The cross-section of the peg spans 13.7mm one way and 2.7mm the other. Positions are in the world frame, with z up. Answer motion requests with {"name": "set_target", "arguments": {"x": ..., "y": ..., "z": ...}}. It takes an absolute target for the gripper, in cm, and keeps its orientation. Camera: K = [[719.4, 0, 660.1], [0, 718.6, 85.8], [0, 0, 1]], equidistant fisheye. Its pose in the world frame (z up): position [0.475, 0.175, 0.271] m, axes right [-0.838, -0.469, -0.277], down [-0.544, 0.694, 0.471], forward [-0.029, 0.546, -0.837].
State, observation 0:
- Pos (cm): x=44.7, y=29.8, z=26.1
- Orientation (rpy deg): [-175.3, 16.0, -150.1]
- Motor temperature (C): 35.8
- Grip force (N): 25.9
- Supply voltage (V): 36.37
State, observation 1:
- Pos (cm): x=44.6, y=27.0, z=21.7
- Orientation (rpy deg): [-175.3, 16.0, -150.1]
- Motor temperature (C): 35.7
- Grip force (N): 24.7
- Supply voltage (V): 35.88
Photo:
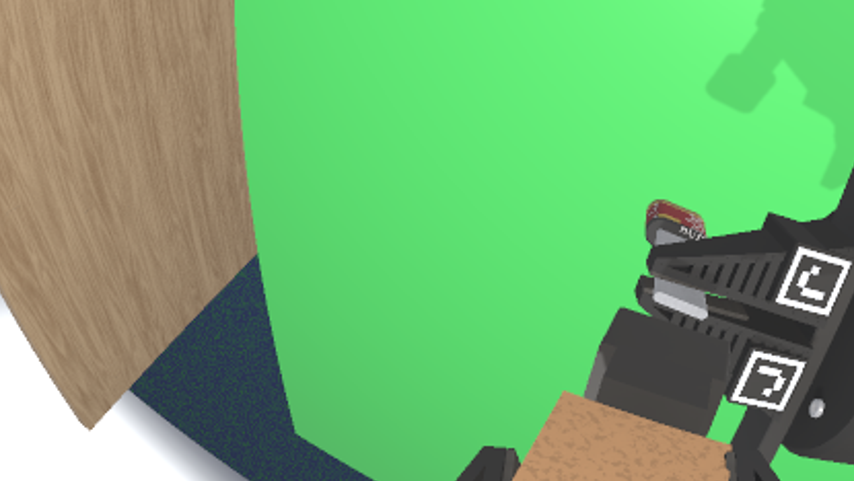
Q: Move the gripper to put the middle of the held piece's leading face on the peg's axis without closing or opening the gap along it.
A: {"name": "set_target", "arguments": {"x": 44.4, "y": 26.7, "z": 21.5}}
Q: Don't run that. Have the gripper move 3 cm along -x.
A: {"name": "set_target", "arguments": {"x": 41.6, "y": 27.0, "z": 21.7}}
